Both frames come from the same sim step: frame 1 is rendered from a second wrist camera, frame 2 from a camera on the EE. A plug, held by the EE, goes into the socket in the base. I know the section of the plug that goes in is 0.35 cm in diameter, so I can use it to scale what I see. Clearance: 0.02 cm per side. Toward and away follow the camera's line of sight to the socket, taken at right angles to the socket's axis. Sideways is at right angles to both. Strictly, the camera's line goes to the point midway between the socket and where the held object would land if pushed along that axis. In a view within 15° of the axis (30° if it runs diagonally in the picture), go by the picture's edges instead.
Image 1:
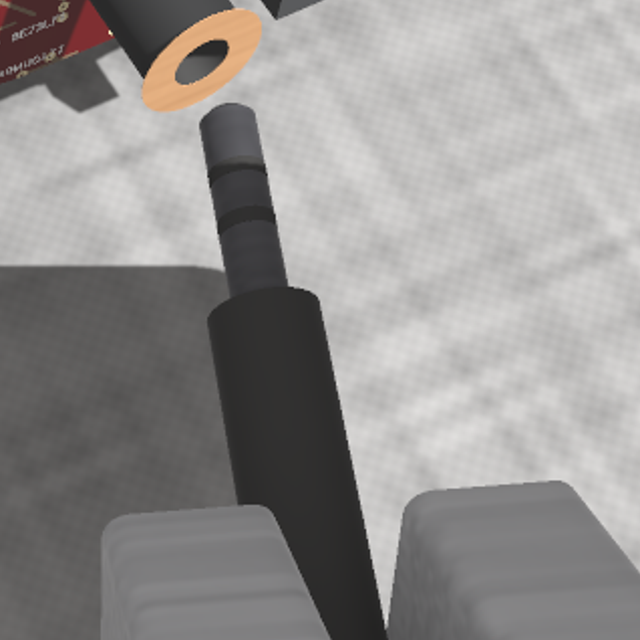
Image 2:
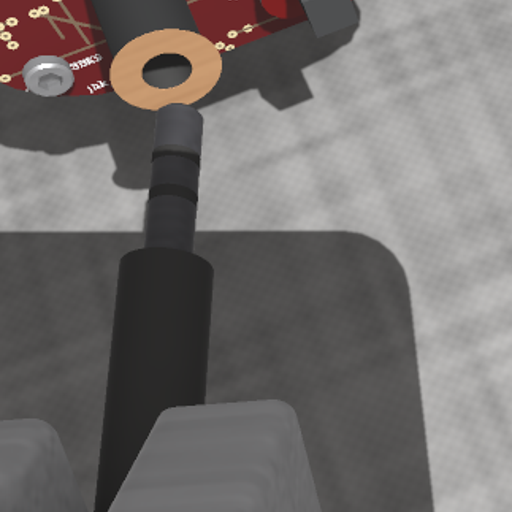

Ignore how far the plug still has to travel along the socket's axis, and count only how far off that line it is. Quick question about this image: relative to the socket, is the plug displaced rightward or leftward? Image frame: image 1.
It's displaced leftward.
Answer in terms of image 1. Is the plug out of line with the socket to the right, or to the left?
left
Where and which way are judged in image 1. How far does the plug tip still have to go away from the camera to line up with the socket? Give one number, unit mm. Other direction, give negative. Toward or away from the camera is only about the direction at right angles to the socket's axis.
-1
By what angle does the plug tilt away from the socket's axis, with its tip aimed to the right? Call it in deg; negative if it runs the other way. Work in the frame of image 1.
20
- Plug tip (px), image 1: (225,114)
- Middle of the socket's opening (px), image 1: (201,61)
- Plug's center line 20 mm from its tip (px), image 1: (280,406)
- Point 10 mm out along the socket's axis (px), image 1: (286,180)
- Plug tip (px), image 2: (180,111)
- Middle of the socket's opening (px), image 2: (167,70)
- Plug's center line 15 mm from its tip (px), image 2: (166,280)
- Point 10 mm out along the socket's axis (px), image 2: (204,163)
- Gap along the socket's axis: 4 mm
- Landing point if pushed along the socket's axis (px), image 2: (167,78)
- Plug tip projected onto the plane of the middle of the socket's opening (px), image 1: (195,71)
